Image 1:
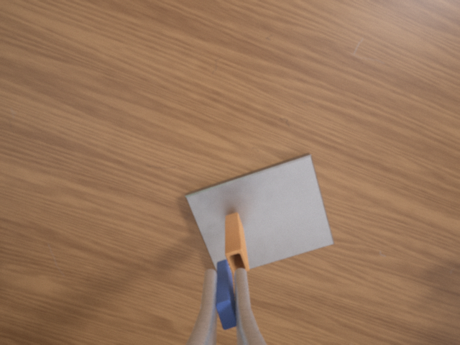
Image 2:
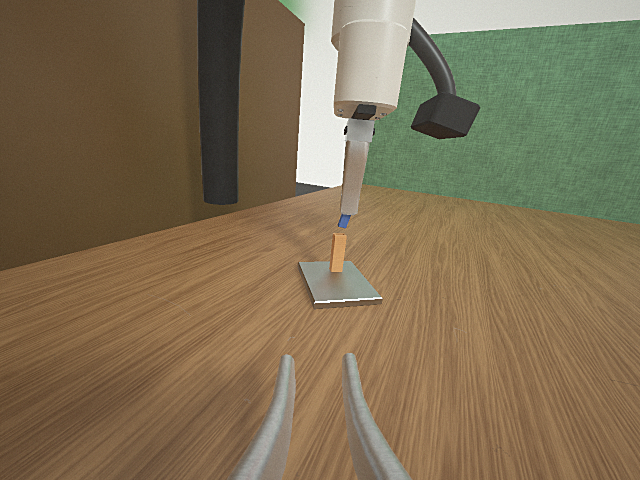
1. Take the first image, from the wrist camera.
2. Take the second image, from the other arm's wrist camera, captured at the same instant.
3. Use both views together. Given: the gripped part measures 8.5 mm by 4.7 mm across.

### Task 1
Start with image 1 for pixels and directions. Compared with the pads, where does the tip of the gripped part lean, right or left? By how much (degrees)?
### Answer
2 degrees left

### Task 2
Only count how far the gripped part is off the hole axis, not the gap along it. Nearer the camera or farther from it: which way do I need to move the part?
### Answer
Farther from it.

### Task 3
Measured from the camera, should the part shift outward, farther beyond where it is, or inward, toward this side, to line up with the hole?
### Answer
Outward

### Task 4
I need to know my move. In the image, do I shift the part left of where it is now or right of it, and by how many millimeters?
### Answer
Right of it, 5.9 mm

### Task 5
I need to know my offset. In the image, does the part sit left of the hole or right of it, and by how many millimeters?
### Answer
Left of it, 5.9 mm

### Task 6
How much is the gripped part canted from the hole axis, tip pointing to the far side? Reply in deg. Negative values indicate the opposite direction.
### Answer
14

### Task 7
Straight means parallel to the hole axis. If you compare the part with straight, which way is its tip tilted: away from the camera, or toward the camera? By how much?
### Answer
Away from the camera, 14 degrees

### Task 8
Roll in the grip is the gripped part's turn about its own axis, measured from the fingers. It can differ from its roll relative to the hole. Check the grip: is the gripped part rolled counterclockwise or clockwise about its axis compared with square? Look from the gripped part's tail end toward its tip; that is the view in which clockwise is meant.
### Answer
counterclockwise
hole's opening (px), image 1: (237, 262)
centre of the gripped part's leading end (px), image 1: (224, 269)
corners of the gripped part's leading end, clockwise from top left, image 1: (216, 262), (226, 258), (232, 277), (222, 280)
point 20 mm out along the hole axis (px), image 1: (239, 296)
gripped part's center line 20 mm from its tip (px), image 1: (225, 294)
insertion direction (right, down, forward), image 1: [-0.01, -0.25, 0.97]
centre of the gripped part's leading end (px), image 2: (341, 226)
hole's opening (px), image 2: (339, 234)
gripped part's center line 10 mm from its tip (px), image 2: (345, 217)
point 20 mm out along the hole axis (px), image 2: (342, 214)
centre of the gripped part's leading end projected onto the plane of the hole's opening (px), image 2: (340, 232)
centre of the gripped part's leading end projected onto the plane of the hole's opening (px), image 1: (224, 260)

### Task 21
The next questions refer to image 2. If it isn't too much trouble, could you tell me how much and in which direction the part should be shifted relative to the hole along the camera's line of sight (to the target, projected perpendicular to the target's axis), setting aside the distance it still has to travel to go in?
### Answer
5.9 mm toward the camera
